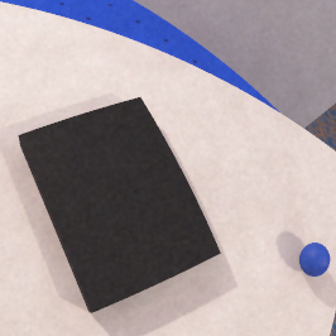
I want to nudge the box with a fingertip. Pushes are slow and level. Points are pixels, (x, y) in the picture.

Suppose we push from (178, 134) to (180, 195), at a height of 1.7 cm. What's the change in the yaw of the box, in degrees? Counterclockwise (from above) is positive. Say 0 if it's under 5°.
-12
